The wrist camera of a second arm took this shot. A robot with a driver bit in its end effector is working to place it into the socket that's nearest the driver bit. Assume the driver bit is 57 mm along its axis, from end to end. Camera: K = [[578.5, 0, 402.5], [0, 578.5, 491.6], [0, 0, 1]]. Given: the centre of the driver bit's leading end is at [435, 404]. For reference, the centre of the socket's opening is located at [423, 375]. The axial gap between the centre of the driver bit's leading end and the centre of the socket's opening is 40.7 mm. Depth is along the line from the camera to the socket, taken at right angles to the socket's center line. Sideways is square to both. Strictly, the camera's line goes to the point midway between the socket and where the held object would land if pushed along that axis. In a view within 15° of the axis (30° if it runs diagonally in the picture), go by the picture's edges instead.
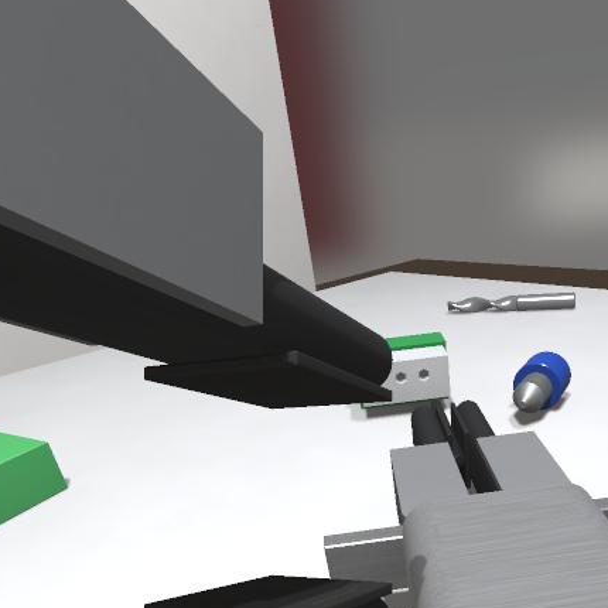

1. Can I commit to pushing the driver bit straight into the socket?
Yes. It's lined up and straight, so push it straight in.
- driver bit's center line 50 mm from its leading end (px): [455, 452]
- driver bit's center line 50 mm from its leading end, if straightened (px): [455, 452]
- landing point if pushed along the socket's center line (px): [423, 375]
